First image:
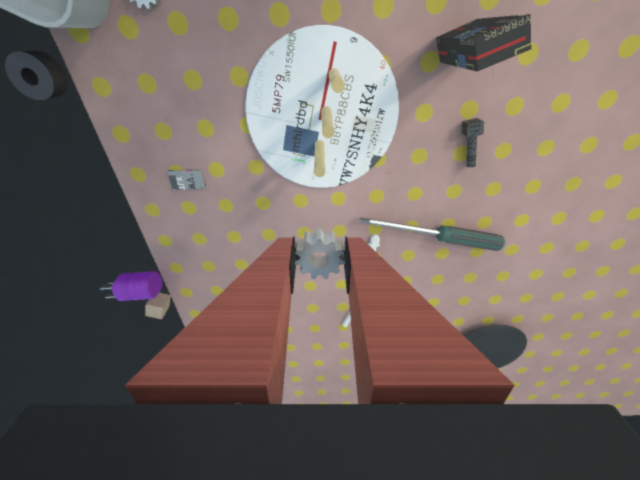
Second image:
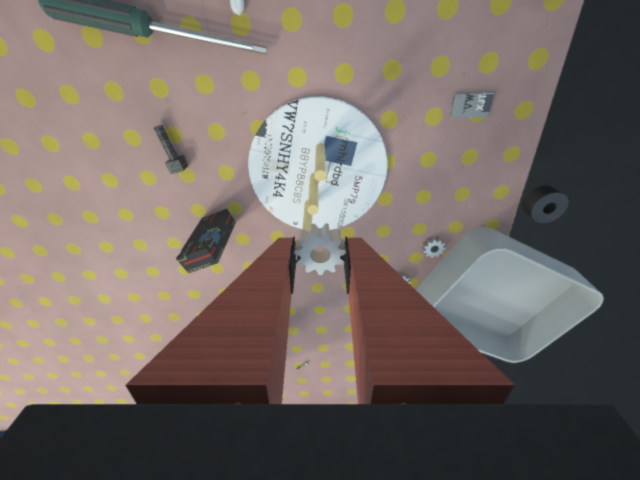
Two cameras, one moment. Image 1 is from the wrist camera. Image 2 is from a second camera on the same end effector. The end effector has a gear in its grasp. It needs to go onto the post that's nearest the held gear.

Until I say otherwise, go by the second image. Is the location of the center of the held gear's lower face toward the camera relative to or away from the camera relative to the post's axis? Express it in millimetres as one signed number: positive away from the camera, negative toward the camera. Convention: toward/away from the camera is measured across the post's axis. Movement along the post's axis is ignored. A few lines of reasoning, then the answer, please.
The second image: leading end at [320, 243], post at [320, 175]
The first image: leading end at [319, 248], post at [319, 171]
Let g be the gap along the axis, d the offset away from the second image's camera, and s the offset to the right in the second image
s ≈ -0.1 mm
In the second image it looks 30.3 mm out along the axis: 0.37 g + 0.93 d = 30.3
In the first image it looks 34.5 mm out along the axis: 0.36 g - 0.93 d = 34.5
Solving: g = 88.8 mm, d = -2.7 mm
Answer: -2.7
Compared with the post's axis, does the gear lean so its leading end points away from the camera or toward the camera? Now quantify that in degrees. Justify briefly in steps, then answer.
Leading end at [320, 243]
10 mm back along its center line: [320, 257]
If it were straight, that would be at [320, 257]
The difference has a component of 0.0 px toward the camera
At about 1.88 px/mm, that's 0.0 / 1.88 = 0.0 mm
Its tail end leans asin(0.0 / 10) = 0° that way
Answer: 0°
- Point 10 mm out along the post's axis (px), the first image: [319, 177]
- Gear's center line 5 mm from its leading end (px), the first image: [319, 255]
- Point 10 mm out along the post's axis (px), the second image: [320, 181]
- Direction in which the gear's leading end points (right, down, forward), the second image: [0.00, -0.55, 0.83]
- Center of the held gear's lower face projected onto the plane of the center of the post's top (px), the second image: [320, 172]
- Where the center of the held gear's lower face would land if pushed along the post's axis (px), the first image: [319, 175]
